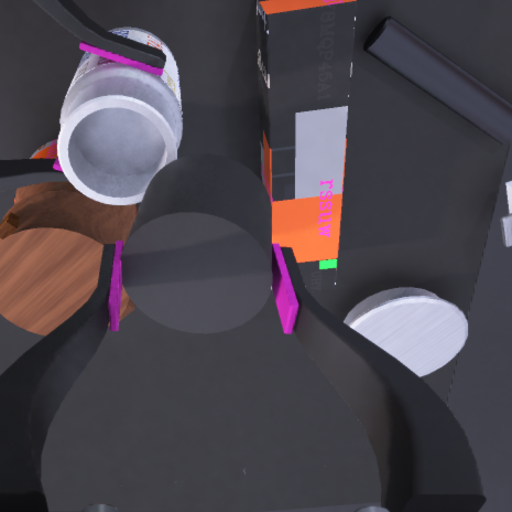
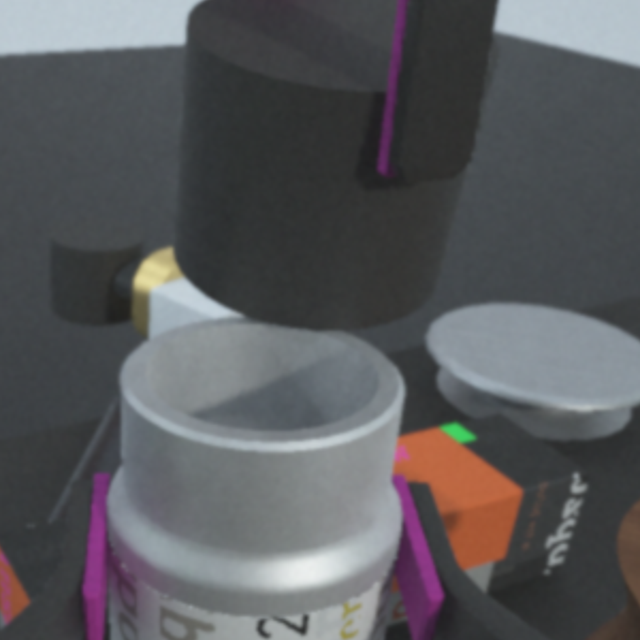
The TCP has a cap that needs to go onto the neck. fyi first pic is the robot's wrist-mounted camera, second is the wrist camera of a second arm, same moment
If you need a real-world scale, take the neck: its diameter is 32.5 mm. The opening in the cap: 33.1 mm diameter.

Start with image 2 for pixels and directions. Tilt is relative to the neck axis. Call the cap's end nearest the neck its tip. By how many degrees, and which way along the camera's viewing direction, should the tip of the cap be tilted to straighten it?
9° toward the camera
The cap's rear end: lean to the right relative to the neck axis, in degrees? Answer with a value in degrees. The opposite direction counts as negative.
4
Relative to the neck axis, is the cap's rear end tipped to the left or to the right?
Right
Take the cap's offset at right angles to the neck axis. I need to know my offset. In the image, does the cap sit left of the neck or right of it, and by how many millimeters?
Right of it, 4 mm
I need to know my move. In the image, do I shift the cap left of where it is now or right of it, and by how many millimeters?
Left of it, 4 mm
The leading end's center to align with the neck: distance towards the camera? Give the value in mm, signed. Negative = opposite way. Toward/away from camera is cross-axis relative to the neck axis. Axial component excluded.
29
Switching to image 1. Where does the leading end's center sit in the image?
[206, 212]
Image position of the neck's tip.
[117, 155]
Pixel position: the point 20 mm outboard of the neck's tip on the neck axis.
[111, 192]
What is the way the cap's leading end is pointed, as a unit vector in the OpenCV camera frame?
[0.16, -0.57, 0.80]
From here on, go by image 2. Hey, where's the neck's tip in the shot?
[261, 372]
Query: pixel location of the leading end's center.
[304, 256]
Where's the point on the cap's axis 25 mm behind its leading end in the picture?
[335, 72]
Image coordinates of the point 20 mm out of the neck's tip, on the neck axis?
[272, 200]
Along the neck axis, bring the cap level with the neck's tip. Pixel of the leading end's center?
[303, 278]
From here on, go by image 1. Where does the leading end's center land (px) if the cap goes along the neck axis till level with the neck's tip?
[205, 206]
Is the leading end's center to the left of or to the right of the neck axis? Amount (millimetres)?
Right, 25 mm
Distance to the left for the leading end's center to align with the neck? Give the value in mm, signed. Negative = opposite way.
25
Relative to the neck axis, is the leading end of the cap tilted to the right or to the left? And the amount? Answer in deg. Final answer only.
Right, 10 deg
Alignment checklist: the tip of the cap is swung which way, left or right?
right
